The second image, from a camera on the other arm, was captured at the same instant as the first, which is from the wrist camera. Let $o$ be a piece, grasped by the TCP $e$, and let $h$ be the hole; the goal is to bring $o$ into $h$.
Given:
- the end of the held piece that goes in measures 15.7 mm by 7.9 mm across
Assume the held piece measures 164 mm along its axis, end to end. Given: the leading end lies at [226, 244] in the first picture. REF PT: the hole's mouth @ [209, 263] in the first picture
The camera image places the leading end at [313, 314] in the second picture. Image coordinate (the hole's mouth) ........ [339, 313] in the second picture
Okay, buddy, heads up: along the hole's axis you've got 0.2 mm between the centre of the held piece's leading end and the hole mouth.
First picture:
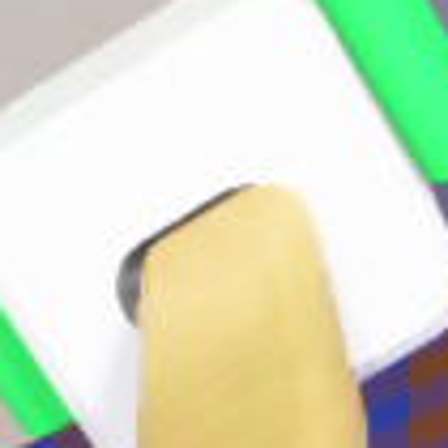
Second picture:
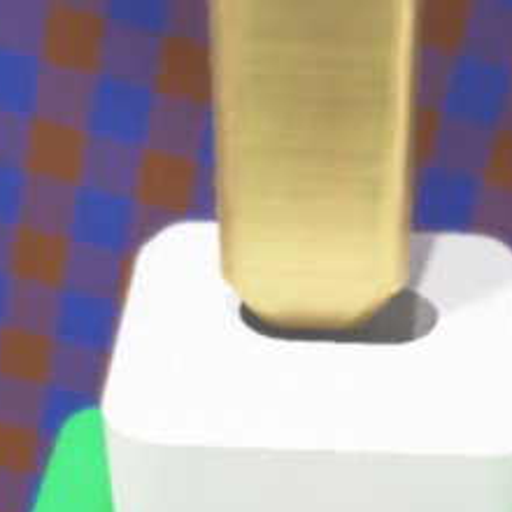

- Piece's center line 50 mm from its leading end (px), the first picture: [245, 411]
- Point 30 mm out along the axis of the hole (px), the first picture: [208, 344]
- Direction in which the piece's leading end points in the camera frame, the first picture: [-0.08, -0.40, 0.92]
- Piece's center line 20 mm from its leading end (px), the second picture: [315, 85]
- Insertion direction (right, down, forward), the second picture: [-0.06, 0.74, 0.67]
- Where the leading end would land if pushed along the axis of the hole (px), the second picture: [313, 316]
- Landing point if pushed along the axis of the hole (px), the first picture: [226, 243]

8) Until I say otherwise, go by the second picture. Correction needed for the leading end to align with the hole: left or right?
Right

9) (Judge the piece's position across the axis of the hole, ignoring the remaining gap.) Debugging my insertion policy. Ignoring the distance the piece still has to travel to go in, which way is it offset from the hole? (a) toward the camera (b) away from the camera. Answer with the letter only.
a

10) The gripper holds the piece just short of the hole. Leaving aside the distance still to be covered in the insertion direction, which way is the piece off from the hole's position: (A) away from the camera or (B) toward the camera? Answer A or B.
B

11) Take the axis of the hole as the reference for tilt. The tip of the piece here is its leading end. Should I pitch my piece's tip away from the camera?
Yes.

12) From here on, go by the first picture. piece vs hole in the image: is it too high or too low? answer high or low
high

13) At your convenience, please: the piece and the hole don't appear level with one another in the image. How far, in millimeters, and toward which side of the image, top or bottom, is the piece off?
Toward the top, 2 mm
